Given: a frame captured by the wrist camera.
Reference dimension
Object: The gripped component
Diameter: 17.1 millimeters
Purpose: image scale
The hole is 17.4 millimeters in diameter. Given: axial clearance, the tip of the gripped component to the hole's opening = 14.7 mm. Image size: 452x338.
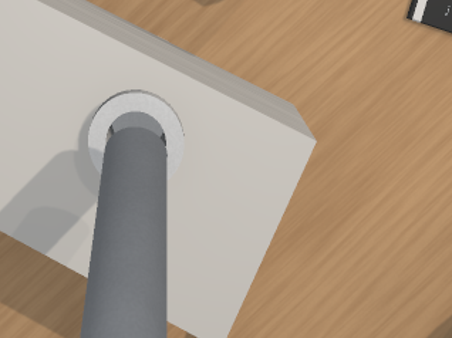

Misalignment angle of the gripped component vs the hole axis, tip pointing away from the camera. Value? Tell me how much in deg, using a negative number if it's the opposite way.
-17

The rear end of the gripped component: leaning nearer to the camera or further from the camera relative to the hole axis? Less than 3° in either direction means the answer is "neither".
further
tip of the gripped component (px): [135, 155]
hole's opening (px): [135, 142]
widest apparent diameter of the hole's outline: 62 px
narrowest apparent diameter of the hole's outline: 59 px
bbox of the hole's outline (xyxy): [106, 111, 165, 172]
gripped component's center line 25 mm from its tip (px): [131, 220]
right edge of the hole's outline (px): [165, 146]
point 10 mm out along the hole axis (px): [134, 153]
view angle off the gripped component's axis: 35°
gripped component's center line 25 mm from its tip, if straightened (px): [131, 189]
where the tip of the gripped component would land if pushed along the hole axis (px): [137, 138]
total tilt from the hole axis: 17°
